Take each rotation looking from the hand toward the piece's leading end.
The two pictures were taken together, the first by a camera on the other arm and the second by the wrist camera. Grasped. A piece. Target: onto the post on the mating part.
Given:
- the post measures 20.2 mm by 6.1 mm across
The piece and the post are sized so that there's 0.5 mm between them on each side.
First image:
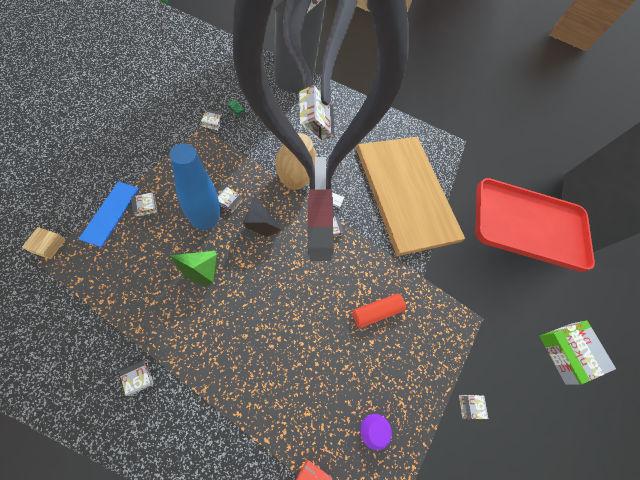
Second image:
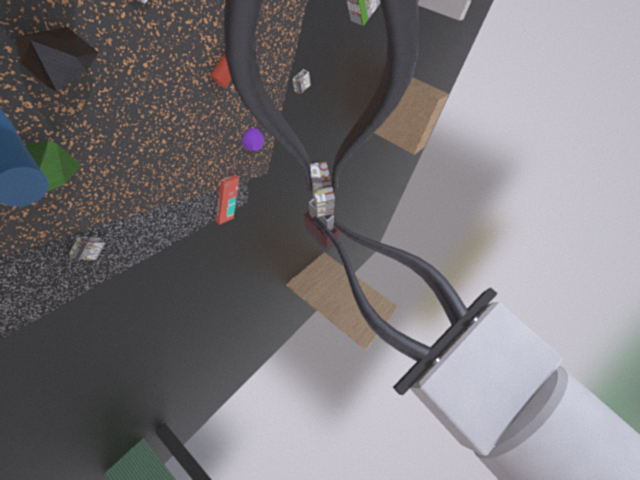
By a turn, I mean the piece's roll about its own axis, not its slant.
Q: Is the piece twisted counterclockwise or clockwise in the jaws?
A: Counterclockwise

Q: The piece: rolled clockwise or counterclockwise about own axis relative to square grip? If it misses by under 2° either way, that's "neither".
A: Counterclockwise
